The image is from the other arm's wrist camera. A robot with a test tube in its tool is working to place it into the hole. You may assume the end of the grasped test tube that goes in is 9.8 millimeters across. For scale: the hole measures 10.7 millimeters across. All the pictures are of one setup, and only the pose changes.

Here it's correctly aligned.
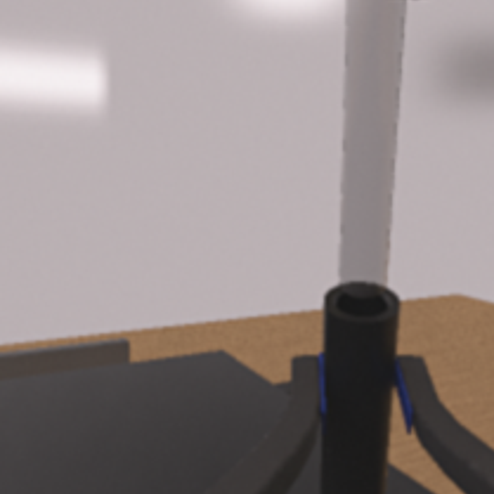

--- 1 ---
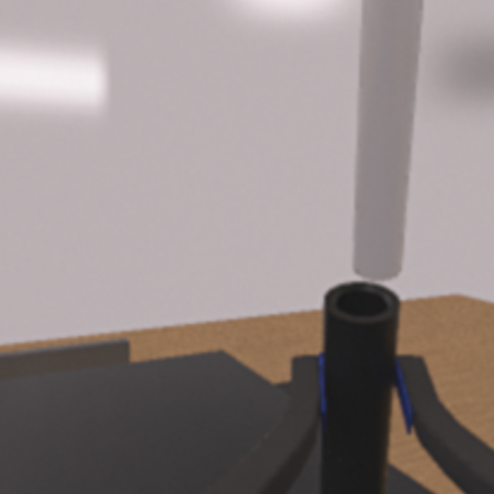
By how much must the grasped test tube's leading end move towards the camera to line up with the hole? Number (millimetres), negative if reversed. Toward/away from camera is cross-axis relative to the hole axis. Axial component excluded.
-2
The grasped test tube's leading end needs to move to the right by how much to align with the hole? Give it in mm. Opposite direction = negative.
-3
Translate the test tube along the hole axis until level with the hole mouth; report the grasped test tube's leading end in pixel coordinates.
(374, 306)
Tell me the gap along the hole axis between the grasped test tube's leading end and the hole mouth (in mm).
9 mm

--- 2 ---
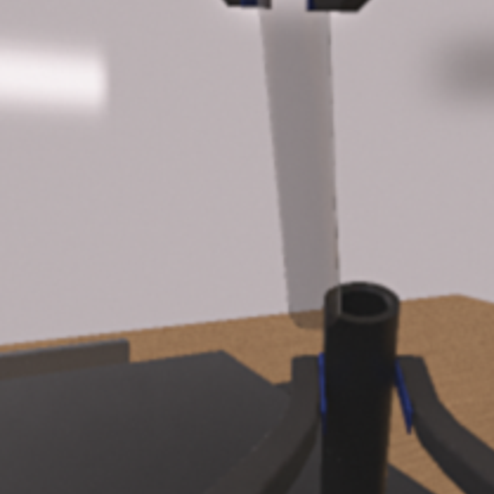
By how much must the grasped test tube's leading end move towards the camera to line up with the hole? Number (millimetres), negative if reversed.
-11
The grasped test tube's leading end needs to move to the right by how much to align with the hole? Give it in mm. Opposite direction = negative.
9
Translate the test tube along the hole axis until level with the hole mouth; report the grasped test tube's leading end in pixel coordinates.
(314, 329)
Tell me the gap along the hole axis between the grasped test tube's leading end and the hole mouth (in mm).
3 mm

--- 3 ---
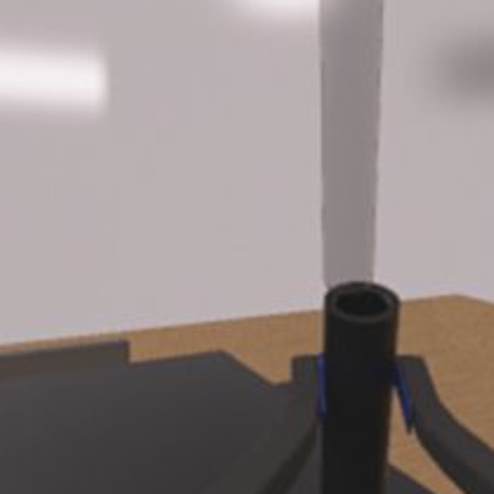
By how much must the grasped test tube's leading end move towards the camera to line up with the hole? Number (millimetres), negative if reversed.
-6
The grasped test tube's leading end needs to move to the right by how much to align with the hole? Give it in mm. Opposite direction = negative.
3
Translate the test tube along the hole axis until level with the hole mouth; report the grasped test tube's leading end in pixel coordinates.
(346, 315)
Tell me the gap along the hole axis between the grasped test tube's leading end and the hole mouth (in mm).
8 mm

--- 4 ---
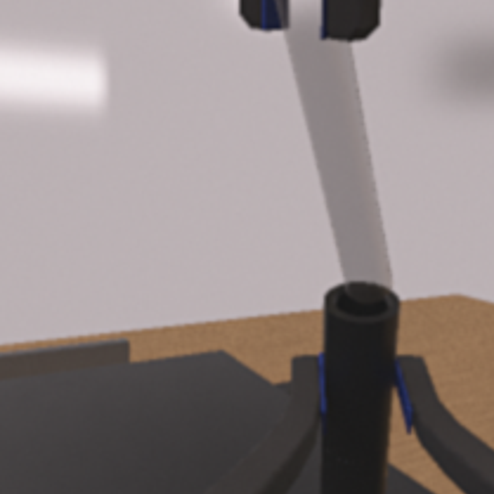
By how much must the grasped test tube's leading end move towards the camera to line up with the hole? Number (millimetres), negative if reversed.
2
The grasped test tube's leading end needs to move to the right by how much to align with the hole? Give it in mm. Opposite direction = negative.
-2
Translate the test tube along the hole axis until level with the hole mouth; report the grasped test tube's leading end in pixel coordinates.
(369, 295)
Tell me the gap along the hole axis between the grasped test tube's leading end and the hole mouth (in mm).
2 mm

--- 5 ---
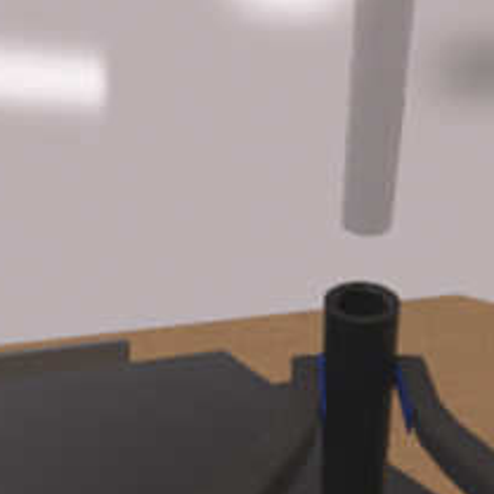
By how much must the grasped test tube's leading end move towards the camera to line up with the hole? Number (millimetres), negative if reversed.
0
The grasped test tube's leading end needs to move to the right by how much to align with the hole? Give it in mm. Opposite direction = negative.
0
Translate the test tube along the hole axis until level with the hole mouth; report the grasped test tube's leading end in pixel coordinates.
(362, 301)
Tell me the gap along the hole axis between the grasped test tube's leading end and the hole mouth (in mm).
17 mm

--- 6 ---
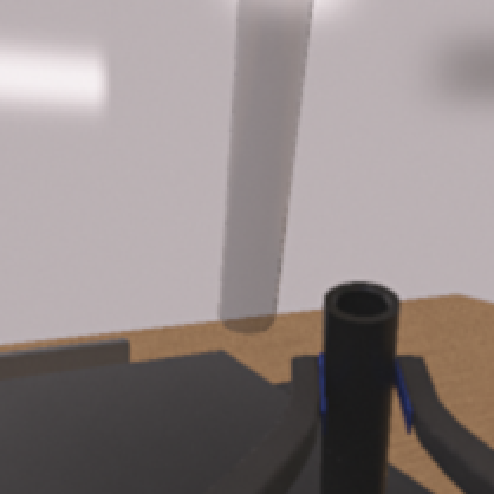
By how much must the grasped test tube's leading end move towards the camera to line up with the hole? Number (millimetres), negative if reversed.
-19
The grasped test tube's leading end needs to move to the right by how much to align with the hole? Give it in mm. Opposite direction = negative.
22
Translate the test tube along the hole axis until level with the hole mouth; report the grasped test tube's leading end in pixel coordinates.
(248, 356)
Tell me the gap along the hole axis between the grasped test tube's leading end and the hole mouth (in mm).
8 mm

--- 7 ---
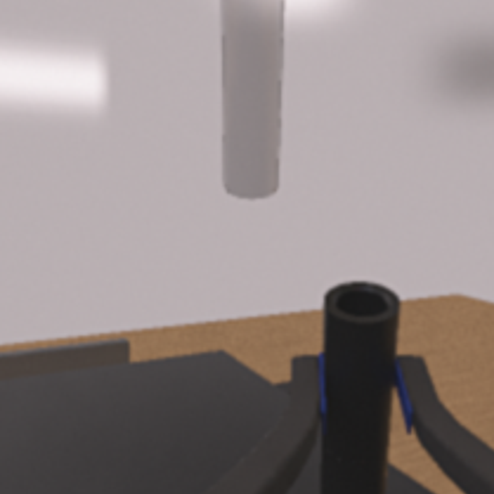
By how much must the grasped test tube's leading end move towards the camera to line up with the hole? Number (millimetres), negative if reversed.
-6
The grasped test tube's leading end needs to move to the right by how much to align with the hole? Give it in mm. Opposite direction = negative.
21
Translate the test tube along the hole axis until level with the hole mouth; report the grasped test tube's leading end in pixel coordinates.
(256, 317)
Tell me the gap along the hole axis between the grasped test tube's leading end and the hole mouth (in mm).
27 mm
